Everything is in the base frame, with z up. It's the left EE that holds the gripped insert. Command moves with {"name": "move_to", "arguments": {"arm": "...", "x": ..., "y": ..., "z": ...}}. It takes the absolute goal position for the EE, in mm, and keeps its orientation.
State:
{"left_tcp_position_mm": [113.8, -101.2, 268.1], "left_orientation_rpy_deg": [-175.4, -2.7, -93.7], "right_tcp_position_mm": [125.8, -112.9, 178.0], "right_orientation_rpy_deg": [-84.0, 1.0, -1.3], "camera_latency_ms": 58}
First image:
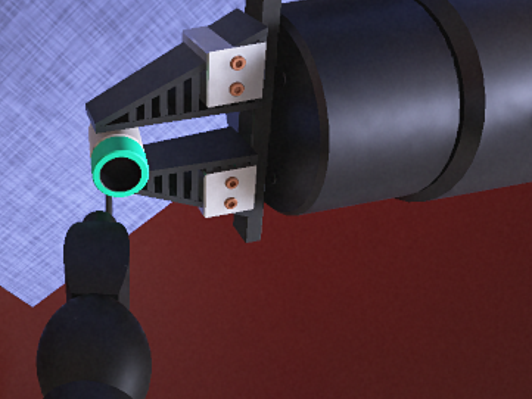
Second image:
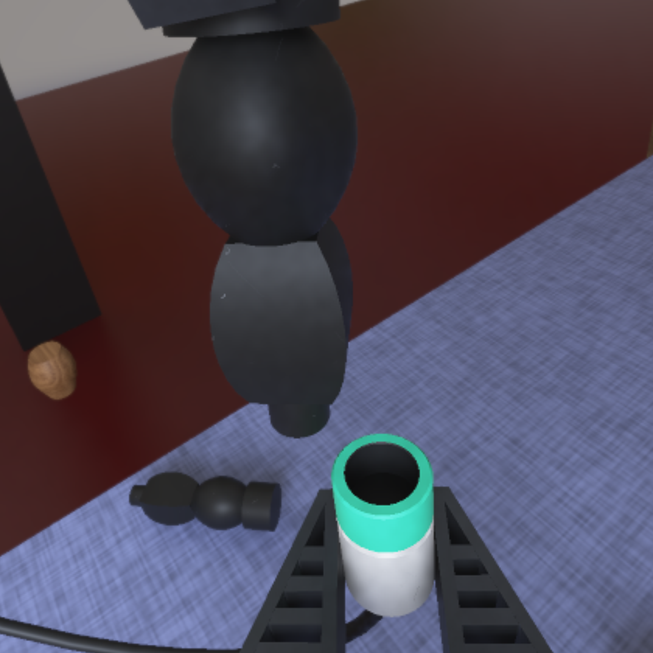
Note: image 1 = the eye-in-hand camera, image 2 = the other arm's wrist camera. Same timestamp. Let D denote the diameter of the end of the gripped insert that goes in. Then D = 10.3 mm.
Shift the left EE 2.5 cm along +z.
{"name": "move_to", "arguments": {"arm": "left", "x": 113.8, "y": -101.2, "z": 293.1}}
